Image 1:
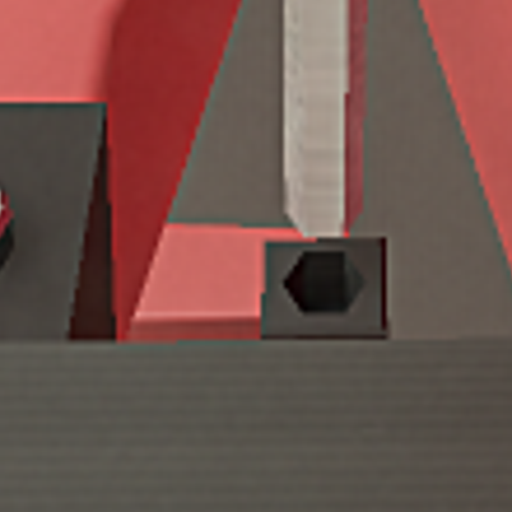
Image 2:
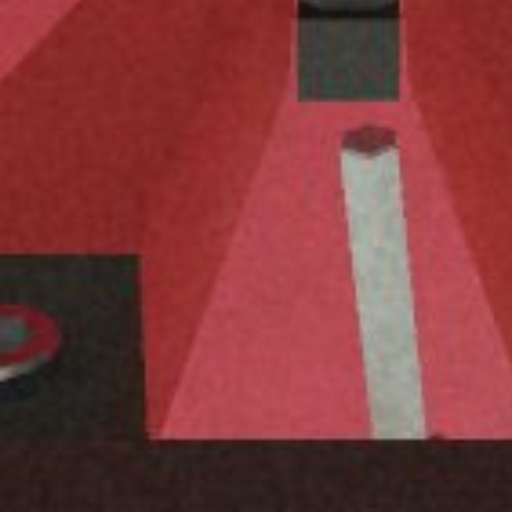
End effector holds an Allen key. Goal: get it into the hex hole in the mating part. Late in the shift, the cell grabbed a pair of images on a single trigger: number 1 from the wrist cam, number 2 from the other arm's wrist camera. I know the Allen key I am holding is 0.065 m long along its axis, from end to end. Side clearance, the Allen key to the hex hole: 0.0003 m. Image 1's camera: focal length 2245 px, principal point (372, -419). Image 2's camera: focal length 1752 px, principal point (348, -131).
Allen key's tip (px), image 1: (323, 214)
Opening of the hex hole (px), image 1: (324, 282)
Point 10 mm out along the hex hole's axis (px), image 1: (321, 198)
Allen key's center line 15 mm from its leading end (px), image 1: (325, 64)
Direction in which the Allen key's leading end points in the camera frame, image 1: [-0.02, 0.85, 0.53]
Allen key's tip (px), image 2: (367, 138)
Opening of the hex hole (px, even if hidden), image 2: (348, 77)
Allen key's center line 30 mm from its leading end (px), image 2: (397, 414)
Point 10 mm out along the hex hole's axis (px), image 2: (348, 179)
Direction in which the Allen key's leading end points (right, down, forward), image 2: [-0.10, -0.91, -0.39]
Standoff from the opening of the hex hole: 6.0 mm
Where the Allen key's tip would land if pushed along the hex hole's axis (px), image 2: (368, 77)
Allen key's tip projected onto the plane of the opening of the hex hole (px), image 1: (325, 263)
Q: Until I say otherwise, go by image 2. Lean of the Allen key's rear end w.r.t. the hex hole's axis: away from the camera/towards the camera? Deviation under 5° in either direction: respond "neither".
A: neither
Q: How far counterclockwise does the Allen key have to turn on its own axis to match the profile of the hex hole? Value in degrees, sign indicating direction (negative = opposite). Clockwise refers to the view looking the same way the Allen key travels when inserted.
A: 0
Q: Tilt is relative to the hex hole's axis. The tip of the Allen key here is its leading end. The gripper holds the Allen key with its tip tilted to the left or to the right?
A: The tip is tilted to the left.
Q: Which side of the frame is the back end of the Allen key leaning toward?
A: Right
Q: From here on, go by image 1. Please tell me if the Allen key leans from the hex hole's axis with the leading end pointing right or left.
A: Left
